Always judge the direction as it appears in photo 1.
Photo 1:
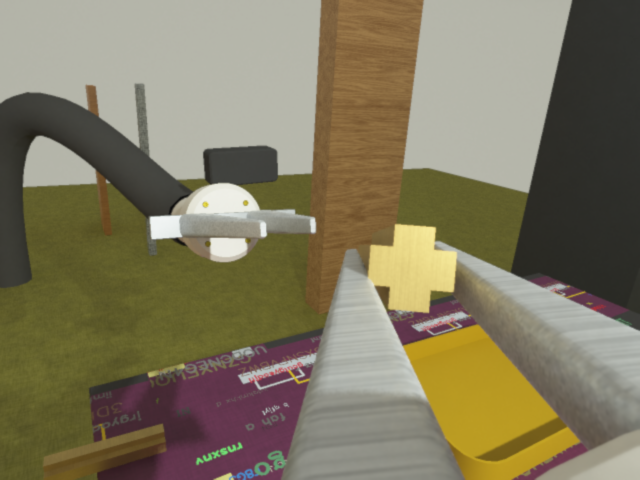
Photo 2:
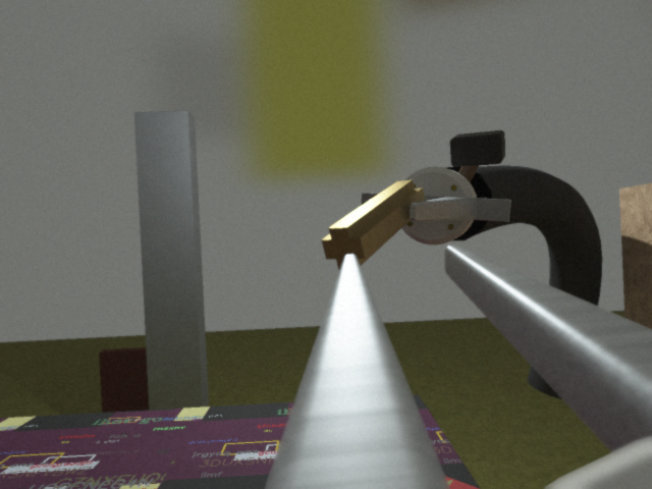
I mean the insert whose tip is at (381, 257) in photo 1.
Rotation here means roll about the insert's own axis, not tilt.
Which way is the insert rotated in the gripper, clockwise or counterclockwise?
Clockwise

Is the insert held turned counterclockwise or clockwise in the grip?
Clockwise
